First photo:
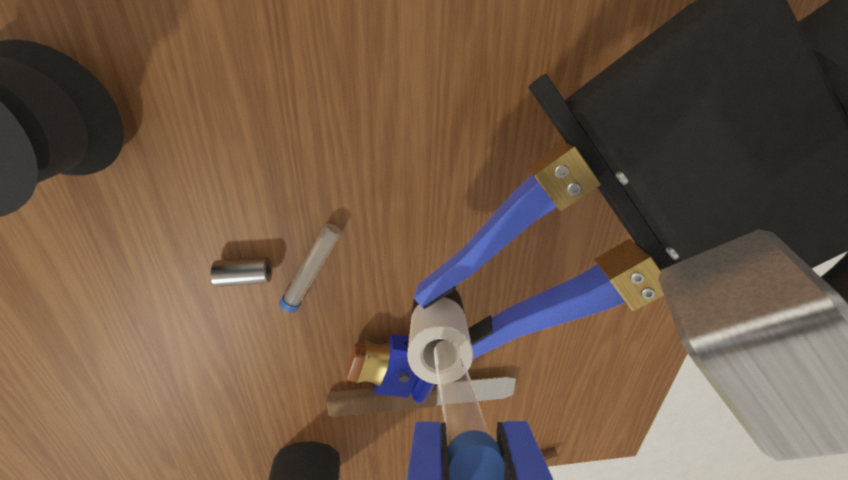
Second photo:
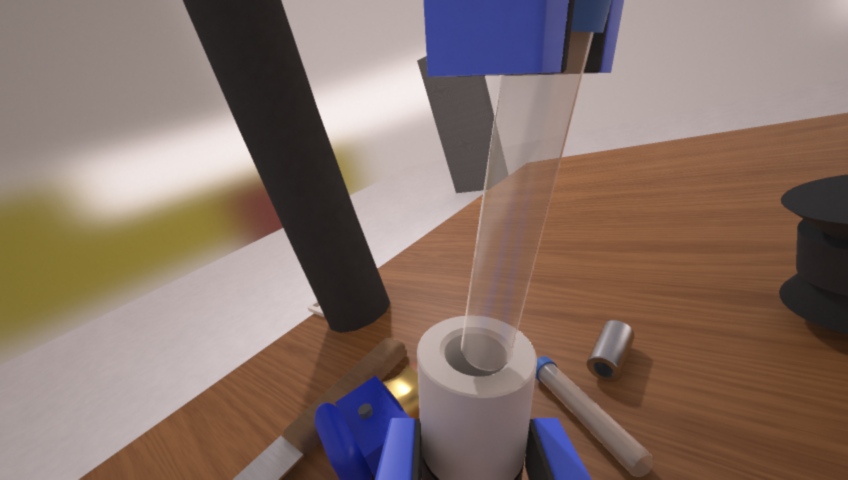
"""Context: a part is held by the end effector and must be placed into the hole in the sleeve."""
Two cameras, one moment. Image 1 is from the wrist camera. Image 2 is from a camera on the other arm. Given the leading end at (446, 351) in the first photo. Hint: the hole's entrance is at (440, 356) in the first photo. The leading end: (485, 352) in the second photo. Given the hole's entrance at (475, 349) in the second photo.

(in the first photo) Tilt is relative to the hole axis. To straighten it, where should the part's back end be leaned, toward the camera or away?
It should be leaned away from the camera.
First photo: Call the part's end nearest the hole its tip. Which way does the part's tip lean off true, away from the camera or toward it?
Away
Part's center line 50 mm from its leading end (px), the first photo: (467, 432)
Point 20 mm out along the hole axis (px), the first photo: (441, 388)
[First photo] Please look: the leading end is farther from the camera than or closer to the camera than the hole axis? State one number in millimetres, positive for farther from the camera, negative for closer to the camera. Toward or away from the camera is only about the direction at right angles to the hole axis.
-3.6
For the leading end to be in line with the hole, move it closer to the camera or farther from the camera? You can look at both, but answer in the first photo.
Farther
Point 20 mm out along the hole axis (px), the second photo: (479, 270)
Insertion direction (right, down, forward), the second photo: [0.02, 0.92, 0.40]
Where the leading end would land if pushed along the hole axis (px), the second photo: (484, 363)
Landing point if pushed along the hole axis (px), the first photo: (446, 347)
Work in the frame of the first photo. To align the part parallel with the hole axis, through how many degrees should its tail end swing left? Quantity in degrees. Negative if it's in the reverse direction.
+3.7
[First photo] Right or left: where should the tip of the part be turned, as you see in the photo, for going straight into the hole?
right
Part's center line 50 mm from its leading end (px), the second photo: (535, 100)
